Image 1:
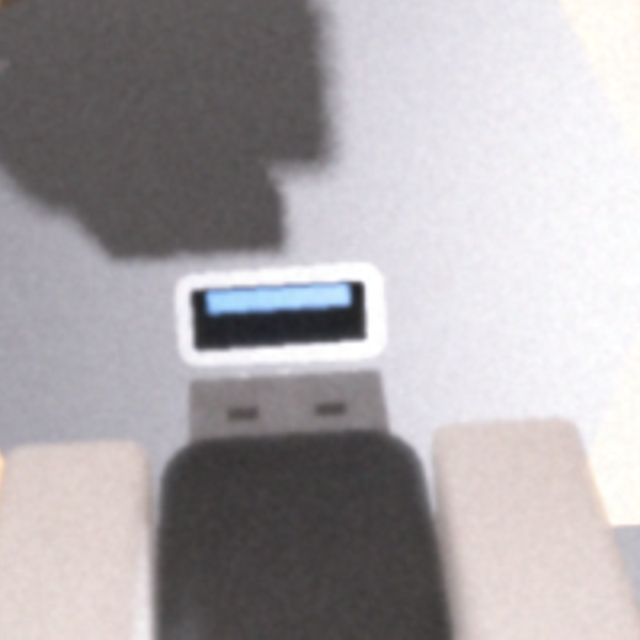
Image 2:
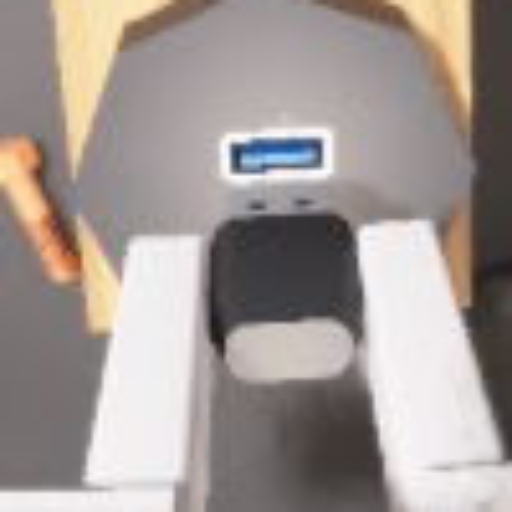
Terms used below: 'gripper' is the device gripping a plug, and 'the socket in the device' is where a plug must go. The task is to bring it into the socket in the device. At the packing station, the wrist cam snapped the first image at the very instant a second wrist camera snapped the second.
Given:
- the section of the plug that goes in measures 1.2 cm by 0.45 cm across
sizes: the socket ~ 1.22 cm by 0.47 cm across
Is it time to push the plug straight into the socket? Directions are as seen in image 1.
Yes. It's lined up and straight, so guide it straight in.
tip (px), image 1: (286, 406)
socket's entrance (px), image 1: (279, 315)
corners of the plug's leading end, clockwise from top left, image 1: (188, 378), (380, 367), (384, 435), (194, 445)
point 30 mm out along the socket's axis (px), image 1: (293, 519)
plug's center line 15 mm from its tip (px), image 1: (294, 518)
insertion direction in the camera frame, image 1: [0.03, -0.17, 0.98]
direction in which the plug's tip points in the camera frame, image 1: [0.03, -0.17, 0.98]
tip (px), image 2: (279, 202)
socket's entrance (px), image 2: (277, 154)
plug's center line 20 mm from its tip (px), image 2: (284, 279)
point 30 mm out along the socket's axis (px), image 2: (283, 257)
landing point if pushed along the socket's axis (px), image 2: (276, 155)
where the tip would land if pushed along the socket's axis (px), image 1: (280, 313)
